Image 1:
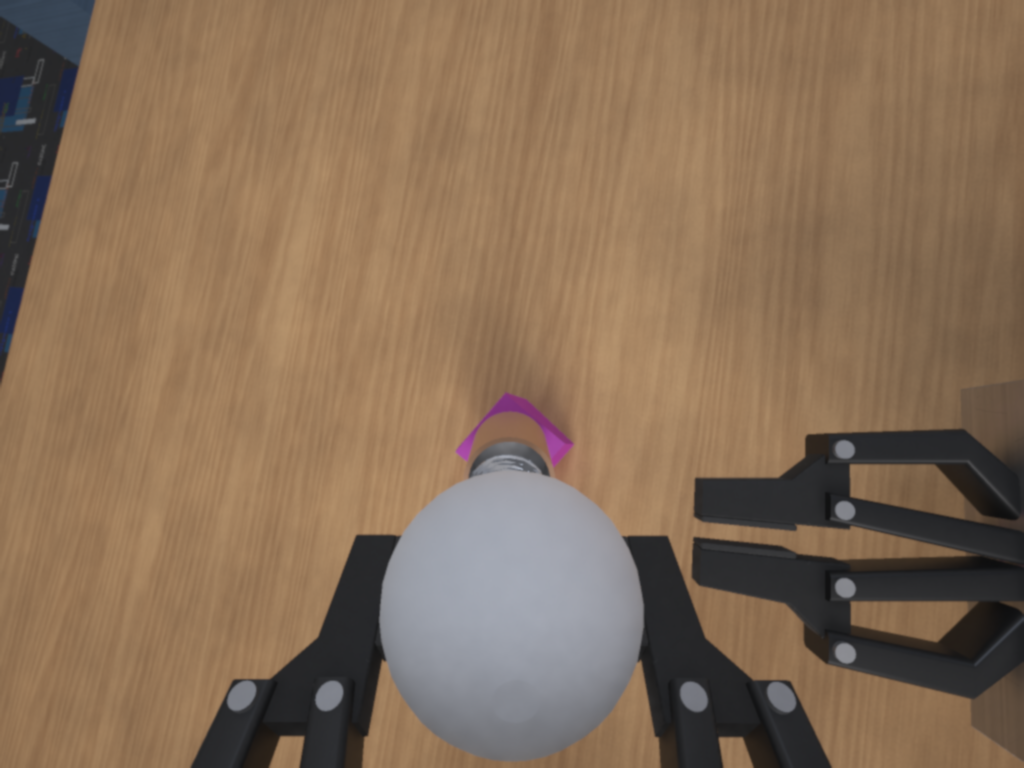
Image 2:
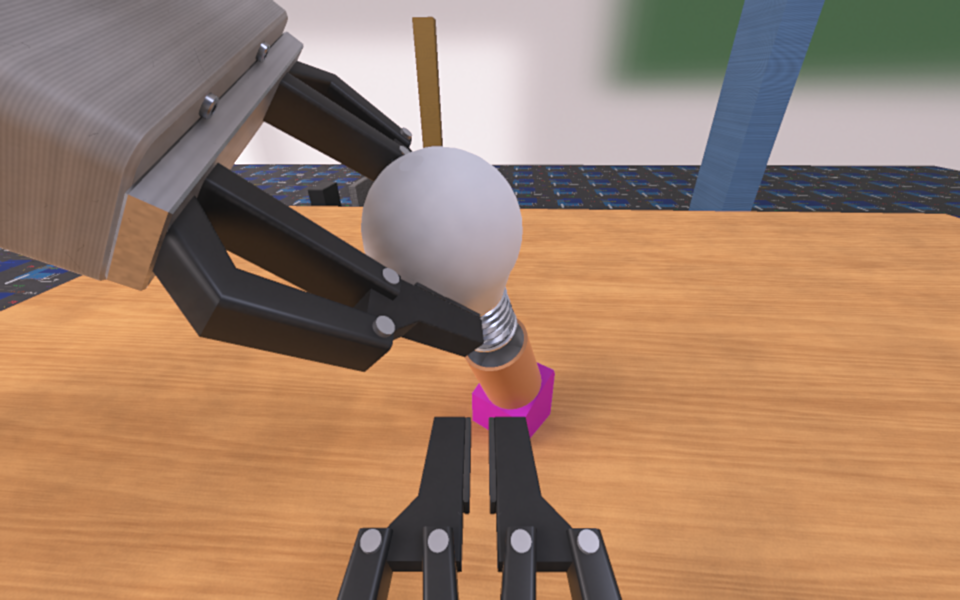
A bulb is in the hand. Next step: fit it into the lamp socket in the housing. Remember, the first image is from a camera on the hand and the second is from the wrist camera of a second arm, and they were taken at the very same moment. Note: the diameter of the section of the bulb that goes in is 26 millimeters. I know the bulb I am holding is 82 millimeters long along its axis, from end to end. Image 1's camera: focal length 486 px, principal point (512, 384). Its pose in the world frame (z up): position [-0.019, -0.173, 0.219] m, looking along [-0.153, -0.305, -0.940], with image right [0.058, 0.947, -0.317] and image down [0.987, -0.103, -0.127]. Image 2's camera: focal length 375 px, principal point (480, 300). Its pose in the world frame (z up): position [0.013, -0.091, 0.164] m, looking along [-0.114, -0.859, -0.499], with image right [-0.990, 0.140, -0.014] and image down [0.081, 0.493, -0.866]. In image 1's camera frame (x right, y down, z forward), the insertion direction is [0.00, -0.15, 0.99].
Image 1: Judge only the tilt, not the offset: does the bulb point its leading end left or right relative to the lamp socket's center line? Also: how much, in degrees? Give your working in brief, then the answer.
Leading end at (506, 492)
50 mm back along its center line: (510, 581)
If it were straight, that would be at (504, 580)
The difference has a component of 6.6 px right
At about 4.73 px/mm, that's 6.6 / 4.73 = 1.4 mm
Its tail end leans asin(1.4 / 50) = 2° that way, so its leading end points left
Answer: left, 2°
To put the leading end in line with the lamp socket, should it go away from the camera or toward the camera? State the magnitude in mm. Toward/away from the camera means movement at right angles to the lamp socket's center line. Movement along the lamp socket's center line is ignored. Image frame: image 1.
0.0 mm
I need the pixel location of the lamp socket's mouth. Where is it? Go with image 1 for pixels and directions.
(509, 481)
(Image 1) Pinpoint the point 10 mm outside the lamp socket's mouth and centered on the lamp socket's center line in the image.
(509, 493)
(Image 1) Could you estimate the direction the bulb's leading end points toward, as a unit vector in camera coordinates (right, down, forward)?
[-0.03, -0.16, 0.99]
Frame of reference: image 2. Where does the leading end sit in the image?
(488, 327)
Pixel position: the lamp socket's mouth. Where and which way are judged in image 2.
(494, 340)
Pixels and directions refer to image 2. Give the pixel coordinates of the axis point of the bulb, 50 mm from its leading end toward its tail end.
(450, 246)
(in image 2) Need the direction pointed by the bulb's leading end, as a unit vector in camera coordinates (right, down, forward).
[0.27, 0.60, 0.75]
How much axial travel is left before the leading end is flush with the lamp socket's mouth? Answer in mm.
9.3 mm
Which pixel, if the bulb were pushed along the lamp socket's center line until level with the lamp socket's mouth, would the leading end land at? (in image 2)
(493, 339)
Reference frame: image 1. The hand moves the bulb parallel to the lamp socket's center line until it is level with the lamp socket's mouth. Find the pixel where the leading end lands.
(507, 481)
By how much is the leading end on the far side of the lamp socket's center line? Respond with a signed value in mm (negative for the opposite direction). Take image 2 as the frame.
0.7
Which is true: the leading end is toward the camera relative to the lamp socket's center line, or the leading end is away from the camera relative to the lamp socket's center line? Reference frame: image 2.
away
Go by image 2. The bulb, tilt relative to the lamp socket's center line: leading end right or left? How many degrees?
right, 1°
